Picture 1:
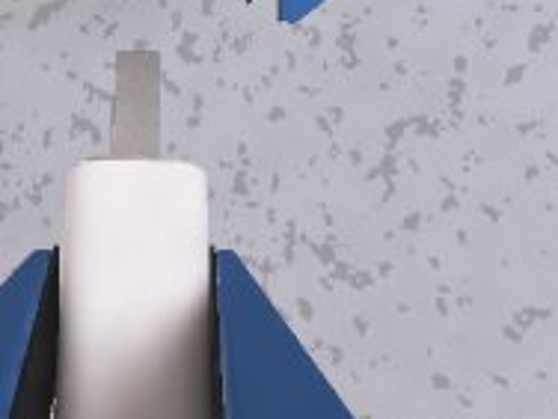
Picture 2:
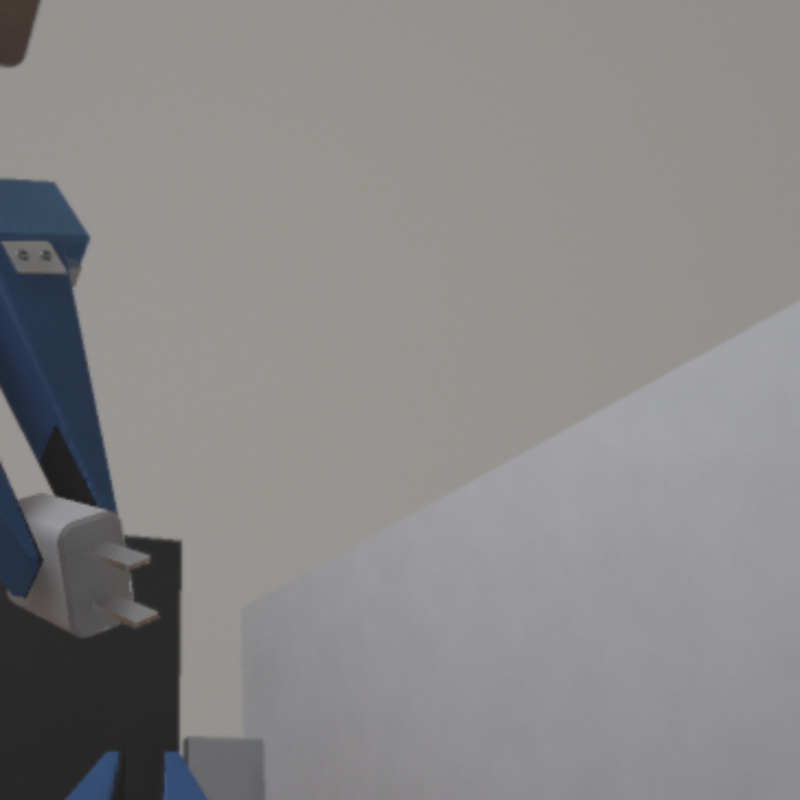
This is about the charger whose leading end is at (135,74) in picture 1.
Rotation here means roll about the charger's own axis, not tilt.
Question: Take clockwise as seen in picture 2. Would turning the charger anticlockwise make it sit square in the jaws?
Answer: No
